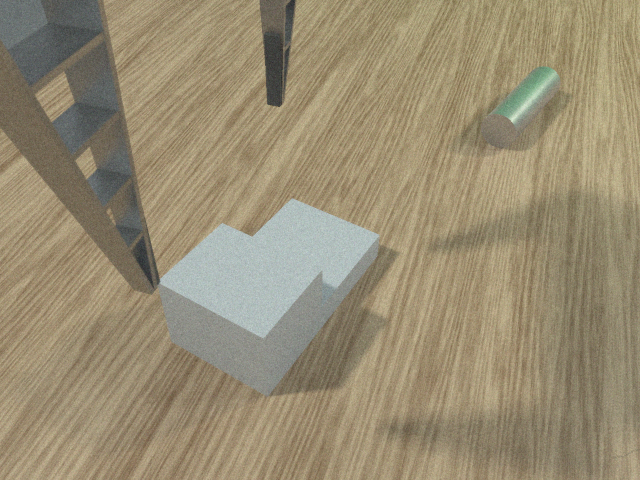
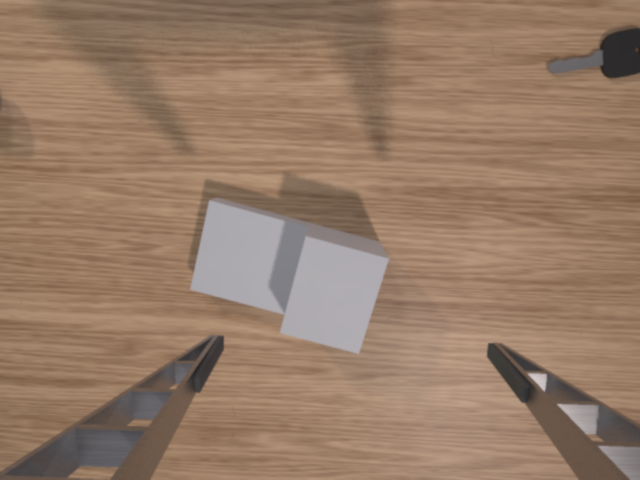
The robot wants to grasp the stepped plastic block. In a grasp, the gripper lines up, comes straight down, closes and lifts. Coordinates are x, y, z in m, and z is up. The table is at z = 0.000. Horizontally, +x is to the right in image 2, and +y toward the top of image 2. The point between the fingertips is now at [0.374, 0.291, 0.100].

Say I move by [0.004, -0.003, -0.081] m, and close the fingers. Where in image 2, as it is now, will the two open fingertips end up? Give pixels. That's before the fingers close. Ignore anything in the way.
[266, 284] and [442, 289]

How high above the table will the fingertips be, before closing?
0.019 m

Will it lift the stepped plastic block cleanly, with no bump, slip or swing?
Yes

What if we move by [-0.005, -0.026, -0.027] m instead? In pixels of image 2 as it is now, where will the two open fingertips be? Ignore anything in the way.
[230, 368] and [449, 374]

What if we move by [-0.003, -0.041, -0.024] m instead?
[234, 400] and [453, 407]

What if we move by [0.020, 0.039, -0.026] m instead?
[282, 233] and [520, 237]
